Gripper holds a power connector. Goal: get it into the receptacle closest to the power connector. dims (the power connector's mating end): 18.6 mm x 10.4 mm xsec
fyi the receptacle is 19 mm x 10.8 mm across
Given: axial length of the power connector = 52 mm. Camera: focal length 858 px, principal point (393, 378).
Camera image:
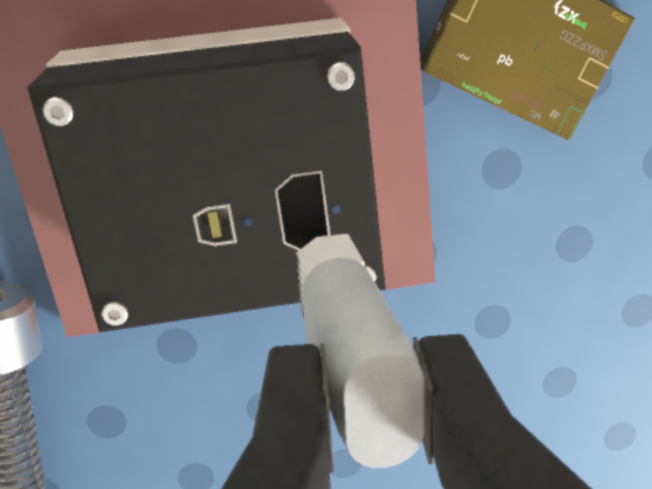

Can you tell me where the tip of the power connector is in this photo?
(324, 279)

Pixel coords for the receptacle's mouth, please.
(303, 213)

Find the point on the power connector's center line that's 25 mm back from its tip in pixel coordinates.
(349, 334)

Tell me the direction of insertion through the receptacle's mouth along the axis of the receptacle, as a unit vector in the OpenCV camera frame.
[-0.16, -0.49, 0.86]

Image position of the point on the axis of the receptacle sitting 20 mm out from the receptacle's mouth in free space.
(309, 242)

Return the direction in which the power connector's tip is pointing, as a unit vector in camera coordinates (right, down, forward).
[-0.25, -0.49, 0.83]

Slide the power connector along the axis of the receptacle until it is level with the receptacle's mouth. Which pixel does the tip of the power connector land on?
(308, 213)

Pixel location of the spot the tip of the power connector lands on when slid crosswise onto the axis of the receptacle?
(317, 280)

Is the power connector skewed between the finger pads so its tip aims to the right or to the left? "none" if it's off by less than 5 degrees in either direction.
Left

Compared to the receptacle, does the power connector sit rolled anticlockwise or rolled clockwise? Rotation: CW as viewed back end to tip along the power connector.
Clockwise

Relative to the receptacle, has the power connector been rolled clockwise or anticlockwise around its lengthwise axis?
Clockwise

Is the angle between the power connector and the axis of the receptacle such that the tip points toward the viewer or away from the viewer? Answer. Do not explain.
Toward

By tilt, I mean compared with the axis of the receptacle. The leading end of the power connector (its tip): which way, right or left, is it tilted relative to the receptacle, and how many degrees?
Left, 5°

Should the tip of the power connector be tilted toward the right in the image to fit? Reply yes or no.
yes

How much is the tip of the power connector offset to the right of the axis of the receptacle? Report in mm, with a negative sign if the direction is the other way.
1.4

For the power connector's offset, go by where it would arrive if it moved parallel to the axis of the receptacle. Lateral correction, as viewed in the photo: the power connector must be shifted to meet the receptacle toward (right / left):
Left

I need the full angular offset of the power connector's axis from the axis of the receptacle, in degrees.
5
